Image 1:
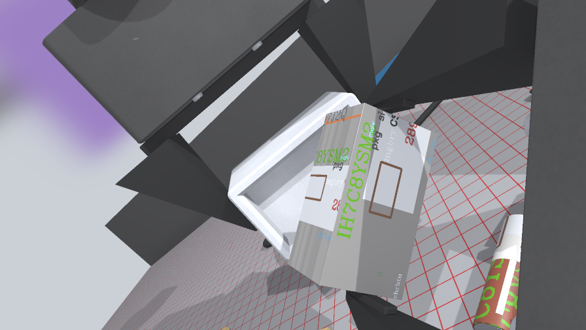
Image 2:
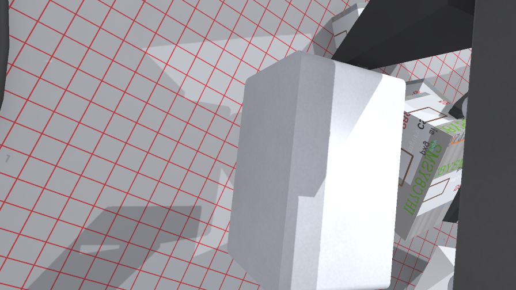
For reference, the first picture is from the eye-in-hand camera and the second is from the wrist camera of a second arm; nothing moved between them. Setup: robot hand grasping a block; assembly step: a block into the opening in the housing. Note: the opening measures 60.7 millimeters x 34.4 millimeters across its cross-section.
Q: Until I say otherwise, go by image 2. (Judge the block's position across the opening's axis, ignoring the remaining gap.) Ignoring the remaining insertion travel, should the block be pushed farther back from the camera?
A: No.
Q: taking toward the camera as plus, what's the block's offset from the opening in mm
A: -3 mm
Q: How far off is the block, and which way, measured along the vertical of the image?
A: 4 mm toward the top
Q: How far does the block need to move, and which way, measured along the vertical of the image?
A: 4 mm toward the bottom
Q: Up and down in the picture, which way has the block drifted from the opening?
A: Up
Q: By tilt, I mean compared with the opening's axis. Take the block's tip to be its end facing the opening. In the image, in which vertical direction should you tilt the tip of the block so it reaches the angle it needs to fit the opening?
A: Up
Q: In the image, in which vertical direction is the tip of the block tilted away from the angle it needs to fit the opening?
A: Down
